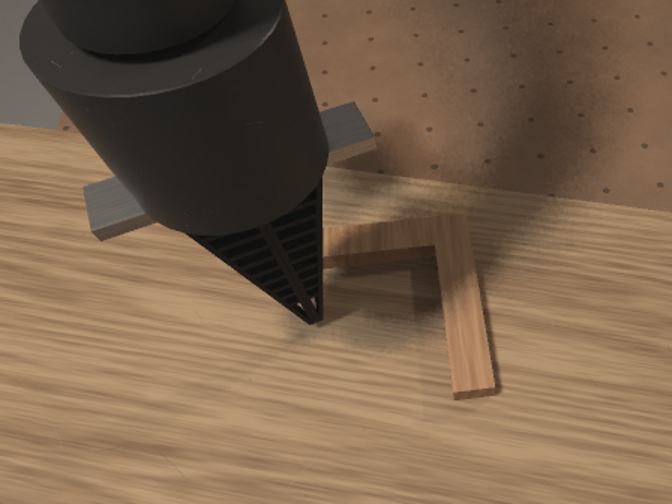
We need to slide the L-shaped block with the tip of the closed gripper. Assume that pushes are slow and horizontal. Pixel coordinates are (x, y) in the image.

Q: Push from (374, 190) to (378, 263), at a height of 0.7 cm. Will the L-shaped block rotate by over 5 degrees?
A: Yes
